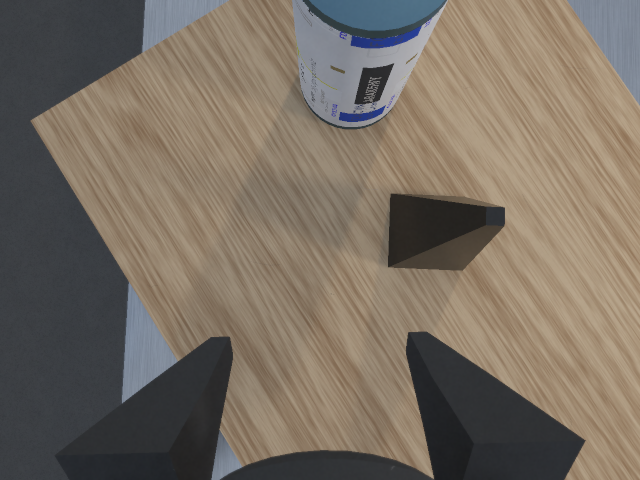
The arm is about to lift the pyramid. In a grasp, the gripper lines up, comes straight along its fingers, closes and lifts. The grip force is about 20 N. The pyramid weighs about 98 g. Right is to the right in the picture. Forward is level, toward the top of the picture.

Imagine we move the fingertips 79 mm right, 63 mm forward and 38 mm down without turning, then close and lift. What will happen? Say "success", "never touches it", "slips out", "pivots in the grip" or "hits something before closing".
success

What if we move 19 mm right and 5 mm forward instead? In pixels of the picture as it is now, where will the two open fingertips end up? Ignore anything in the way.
(278, 332) and (452, 328)

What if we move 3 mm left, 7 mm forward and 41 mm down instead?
(245, 312) and (380, 308)

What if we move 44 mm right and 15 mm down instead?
(338, 337) and (495, 333)

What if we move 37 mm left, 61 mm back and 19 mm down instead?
(158, 473) and (315, 469)
